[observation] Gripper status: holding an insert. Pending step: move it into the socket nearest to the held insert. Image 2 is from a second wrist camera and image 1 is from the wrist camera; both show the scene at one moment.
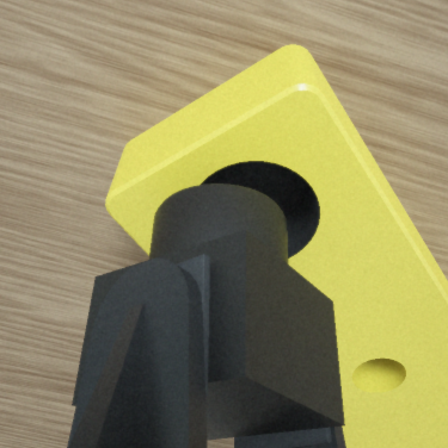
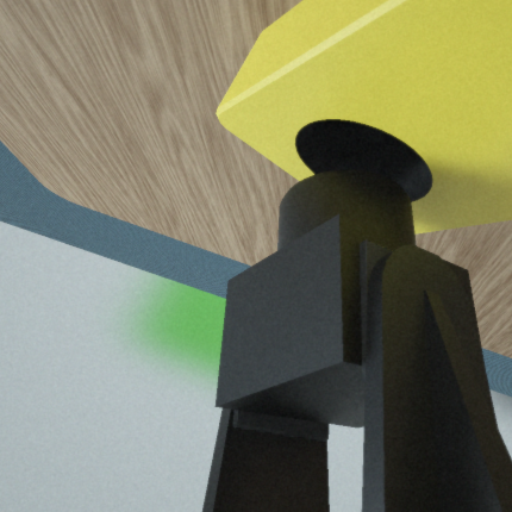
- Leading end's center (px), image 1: [220, 219]
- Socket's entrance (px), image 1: [254, 217]
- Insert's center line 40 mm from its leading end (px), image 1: [213, 408]
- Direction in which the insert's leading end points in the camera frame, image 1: [0.03, -0.81, 0.59]
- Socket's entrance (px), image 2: [362, 165]
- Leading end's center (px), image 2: [345, 205]
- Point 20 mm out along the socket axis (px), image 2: [330, 247]
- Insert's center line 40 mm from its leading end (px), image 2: [351, 394]
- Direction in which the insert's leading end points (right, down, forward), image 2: [-0.03, -0.81, 0.59]
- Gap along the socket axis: 6.3 mm
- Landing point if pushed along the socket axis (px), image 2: [354, 182]
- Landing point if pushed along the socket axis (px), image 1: [221, 203]

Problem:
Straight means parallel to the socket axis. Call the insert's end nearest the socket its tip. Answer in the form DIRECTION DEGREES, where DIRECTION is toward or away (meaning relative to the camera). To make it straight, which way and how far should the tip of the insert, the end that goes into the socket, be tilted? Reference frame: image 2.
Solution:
toward 9

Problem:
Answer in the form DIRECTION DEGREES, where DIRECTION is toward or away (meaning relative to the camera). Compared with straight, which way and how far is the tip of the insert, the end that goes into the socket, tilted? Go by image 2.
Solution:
away 9

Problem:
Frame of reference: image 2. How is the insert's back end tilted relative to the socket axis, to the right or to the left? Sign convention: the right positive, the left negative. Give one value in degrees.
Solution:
20

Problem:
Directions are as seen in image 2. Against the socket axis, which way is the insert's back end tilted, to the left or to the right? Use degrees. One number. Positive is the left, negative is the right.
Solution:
-20

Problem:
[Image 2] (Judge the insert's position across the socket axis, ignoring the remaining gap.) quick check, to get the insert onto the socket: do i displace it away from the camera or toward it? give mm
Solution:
toward the camera, 8.7 mm

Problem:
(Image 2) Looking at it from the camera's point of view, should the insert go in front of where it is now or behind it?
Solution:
front
